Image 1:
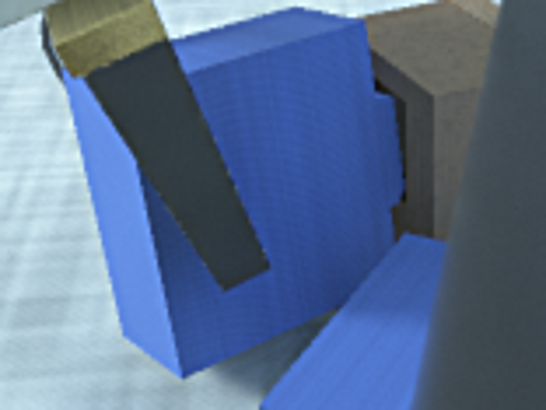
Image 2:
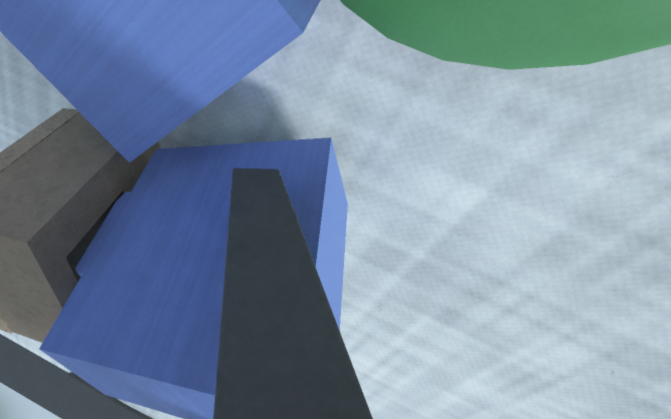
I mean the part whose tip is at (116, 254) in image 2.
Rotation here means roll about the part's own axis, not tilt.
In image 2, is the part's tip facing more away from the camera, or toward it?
Away
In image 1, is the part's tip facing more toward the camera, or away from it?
Away
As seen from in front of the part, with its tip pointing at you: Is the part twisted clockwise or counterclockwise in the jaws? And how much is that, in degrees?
10° clockwise
